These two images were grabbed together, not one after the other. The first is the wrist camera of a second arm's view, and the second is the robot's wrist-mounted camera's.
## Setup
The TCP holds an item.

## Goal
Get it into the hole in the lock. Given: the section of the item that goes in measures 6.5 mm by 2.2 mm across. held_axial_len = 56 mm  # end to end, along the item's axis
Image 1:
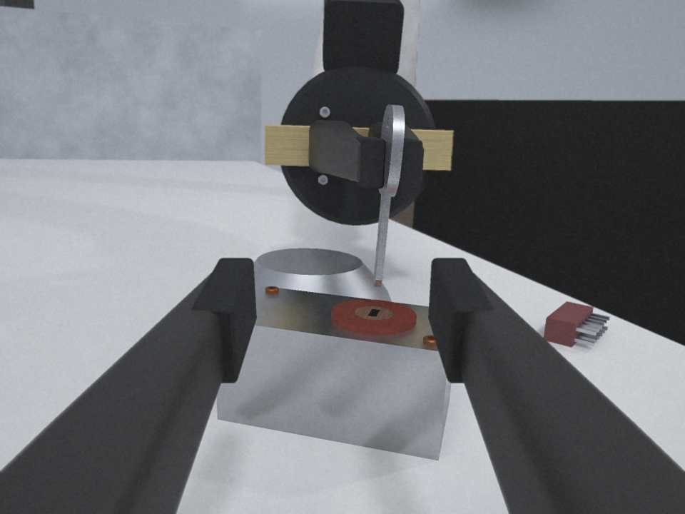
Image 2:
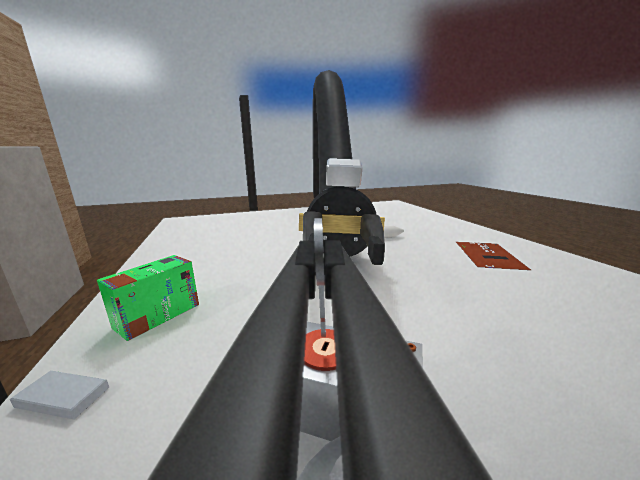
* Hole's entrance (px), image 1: (374, 312)
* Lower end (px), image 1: (377, 285)
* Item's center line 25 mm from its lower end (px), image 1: (384, 209)
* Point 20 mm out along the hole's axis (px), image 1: (377, 252)
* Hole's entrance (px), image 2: (325, 346)
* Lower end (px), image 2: (323, 336)
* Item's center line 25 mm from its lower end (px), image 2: (321, 289)
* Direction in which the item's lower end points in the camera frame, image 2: [0.04, 0.95, 0.31]
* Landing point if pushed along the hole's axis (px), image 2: (323, 350)
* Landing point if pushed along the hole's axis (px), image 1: (375, 310)
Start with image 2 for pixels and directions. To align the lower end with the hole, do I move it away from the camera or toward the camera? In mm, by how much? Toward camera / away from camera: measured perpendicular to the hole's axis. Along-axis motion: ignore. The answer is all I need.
2.8 mm away
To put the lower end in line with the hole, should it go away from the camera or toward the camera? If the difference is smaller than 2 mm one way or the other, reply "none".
Away
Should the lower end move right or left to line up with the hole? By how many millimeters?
0.8 mm right
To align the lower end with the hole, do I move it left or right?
Right
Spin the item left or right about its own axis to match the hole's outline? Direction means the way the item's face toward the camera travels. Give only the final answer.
Left
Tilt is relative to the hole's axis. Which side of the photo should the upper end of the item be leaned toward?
The right.
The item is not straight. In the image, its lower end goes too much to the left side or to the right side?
right
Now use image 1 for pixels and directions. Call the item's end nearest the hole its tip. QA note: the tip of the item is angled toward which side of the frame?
Left
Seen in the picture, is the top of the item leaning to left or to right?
right
